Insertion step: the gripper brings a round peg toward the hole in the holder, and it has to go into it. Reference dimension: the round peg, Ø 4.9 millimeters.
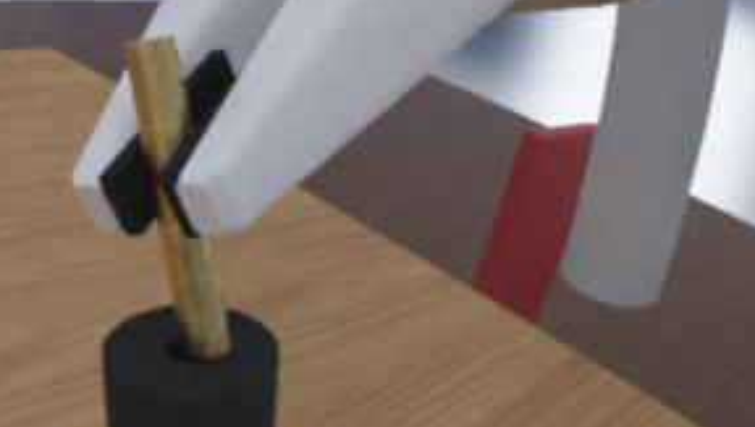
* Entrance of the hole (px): (190, 347)
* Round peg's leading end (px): (208, 348)
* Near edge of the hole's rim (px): (190, 361)
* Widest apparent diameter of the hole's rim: 49 px
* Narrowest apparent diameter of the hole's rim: 26 px
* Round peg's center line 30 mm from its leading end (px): (151, 52)
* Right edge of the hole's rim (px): (215, 347)
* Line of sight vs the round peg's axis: 66°
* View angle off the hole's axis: 58°
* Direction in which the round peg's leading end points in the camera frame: [0.18, 0.95, 0.27]
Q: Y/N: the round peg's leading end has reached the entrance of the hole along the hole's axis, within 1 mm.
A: Yes
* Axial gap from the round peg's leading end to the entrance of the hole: 0.6 mm
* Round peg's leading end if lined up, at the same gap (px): (190, 342)
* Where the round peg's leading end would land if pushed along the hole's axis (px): (208, 353)
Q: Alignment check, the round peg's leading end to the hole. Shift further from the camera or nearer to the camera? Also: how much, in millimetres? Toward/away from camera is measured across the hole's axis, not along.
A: Further, 1.2 mm
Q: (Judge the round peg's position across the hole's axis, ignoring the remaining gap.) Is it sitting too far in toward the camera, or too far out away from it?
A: Too far in toward the camera
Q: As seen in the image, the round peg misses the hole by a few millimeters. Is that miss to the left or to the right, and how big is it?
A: To the right, 1.8 mm
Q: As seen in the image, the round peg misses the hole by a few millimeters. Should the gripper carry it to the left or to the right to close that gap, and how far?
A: To the left, 1.8 mm
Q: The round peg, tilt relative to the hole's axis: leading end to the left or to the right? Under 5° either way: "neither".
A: Right
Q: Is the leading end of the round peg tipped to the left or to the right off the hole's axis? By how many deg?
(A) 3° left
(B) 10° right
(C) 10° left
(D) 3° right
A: B
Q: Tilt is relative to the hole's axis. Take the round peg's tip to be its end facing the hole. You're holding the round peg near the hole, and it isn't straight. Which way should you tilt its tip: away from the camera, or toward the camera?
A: away
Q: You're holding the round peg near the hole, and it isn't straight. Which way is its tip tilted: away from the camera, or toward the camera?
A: toward
